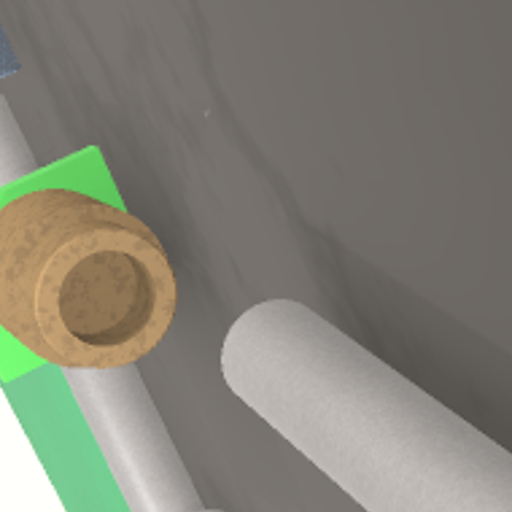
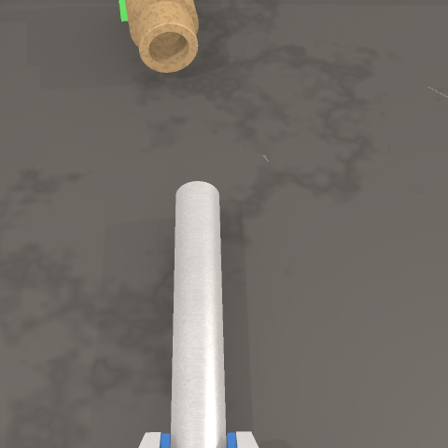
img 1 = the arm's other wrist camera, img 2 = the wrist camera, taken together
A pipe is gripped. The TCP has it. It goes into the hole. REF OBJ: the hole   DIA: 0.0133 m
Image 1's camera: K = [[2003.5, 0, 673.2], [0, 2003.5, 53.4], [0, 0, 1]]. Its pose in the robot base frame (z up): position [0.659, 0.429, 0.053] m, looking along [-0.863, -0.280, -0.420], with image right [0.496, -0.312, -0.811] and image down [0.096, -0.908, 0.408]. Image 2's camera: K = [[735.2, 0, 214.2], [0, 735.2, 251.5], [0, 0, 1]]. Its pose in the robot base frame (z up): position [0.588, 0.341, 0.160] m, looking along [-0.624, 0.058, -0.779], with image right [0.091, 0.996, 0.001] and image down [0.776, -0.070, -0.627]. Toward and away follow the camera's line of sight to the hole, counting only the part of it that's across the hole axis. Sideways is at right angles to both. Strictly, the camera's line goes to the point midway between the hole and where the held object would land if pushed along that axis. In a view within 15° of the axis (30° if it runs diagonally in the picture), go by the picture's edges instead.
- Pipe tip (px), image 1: (274, 352)
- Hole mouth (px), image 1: (107, 298)
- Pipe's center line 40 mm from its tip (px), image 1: (424, 471)
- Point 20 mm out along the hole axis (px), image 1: (142, 319)
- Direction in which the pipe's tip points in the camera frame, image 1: [-0.52, -0.16, 0.84]
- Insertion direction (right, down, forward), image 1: [-0.47, -0.03, 0.88]
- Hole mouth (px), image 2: (168, 49)
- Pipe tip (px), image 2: (197, 196)
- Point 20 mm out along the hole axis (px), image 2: (176, 87)
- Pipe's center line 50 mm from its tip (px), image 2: (198, 349)
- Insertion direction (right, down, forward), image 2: [-0.16, -0.77, 0.62]
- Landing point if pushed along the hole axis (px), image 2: (169, 62)
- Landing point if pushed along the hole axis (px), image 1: (142, 280)
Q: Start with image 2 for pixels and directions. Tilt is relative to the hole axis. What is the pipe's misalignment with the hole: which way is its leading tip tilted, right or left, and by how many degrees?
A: Right, 8 degrees
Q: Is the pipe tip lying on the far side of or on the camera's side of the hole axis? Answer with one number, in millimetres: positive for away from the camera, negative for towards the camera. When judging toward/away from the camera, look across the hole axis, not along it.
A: 5.2
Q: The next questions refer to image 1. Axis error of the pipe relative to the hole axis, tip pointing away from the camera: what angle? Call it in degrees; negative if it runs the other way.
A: -7
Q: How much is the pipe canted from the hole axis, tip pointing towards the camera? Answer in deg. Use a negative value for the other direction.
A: 7
